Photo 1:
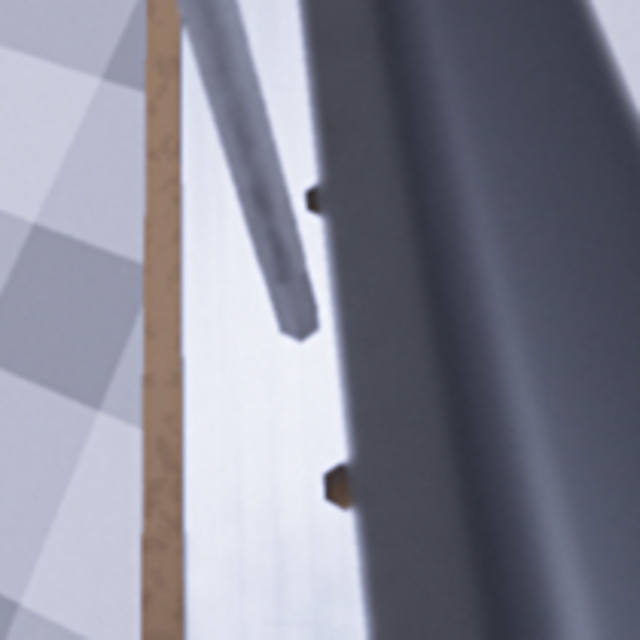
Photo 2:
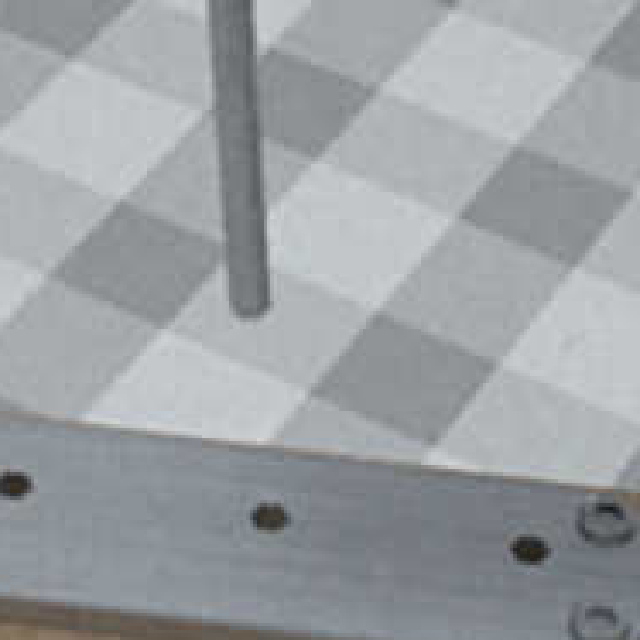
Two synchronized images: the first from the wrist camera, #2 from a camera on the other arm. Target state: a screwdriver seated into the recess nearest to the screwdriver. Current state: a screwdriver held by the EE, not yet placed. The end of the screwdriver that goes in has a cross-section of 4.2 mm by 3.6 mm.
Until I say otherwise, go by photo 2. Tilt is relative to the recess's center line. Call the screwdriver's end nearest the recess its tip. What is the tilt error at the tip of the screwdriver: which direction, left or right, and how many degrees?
Right, 5.4°
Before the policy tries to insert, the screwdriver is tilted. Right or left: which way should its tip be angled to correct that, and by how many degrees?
Left, 5.4 degrees
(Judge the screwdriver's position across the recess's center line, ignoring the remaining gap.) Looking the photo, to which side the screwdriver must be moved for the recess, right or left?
Right
